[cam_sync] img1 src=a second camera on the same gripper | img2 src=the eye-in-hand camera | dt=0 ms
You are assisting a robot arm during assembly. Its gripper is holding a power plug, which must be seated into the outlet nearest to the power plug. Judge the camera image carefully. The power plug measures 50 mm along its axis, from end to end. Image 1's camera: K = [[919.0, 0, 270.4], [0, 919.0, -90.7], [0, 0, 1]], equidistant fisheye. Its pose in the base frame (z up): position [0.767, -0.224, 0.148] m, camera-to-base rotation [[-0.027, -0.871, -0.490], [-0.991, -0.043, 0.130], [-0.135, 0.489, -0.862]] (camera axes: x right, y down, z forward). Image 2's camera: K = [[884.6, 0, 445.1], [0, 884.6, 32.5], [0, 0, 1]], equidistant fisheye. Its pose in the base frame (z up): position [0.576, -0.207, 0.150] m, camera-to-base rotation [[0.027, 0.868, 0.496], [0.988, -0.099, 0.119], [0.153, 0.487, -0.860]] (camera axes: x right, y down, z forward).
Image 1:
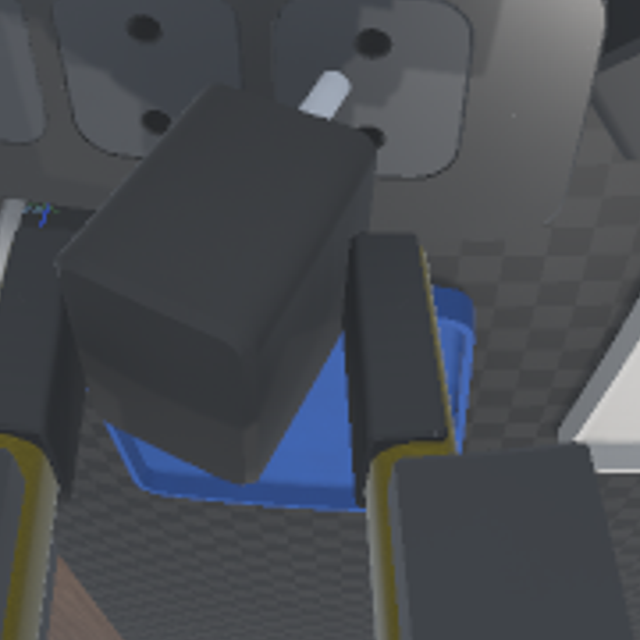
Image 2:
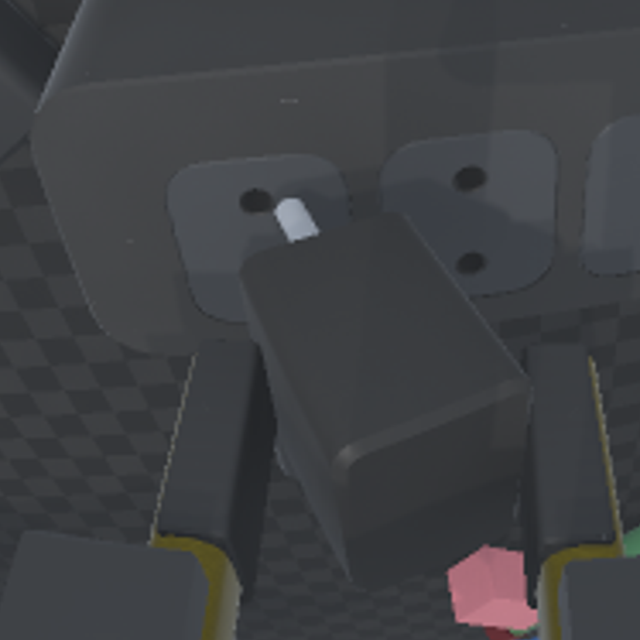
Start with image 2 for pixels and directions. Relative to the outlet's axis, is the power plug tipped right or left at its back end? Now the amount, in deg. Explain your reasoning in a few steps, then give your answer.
Leading end at [294, 253]
50 mm back along its center line: [440, 503]
If it were straight, that would be at [308, 534]
The difference has a component of 133.7 px right
At about 8.38 px/mm, that's 133.7 / 8.38 = 16.0 mm
Its back end leans asin(16.0 / 50) = 19° that way, so its leading end points left
Final answer: Right, 19°

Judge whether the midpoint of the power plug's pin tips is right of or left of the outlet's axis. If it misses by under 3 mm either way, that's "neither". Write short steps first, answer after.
Leading end at [294, 253], outlet at [265, 246]
Gap along the axis ≈ 5.4 mm
Pushed straight in, it lands at [293, 230]
Its miss has a component of 28.1 px right
Scale that way ≈ 6.11 px/mm
Offset = 28.1 / 6.11 = 4.6 mm
Final answer: Right

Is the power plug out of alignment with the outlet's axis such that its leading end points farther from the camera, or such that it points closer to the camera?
Farther

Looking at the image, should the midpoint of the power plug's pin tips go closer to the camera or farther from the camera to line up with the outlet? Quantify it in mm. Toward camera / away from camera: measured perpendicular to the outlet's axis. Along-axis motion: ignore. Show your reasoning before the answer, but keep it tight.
Image 2: leading end at [294, 253], outlet at [265, 246]
Image 1: leading end at [333, 129], outlet at [370, 93]
Let g be the gap along the axis, d the offset away from image 2's camera, and s the offset to the right in image 2
s ≈ 4.6 mm
In image 2 it looks 1.0 mm out along the axis: 0.68 g + 0.73 d - 0.02 s = 1.0
In image 1 it looks 5.7 mm out along the axis: 0.65 g - 0.75 d - 0.09 s = 5.7
Solving: g = 5.4 mm, d = -3.5 mm
Final answer: Farther, 3.5 mm
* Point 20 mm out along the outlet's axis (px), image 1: [362, 189]
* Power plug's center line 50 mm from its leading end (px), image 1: [158, 388]
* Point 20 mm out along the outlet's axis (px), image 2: [265, 337]
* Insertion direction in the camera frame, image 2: [-0.15, -0.49, 0.86]
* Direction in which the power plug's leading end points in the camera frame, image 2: [-0.46, -0.44, 0.77]
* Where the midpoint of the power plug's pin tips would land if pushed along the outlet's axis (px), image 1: [336, 105]

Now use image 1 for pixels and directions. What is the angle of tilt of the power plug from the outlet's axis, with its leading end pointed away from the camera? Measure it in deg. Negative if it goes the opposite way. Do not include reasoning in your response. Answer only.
0
